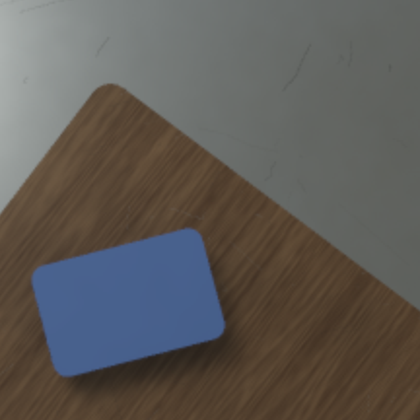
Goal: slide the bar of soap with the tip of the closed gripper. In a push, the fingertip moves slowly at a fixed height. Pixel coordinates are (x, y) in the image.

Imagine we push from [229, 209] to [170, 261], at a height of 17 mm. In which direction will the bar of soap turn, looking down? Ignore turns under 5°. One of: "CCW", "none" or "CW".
none
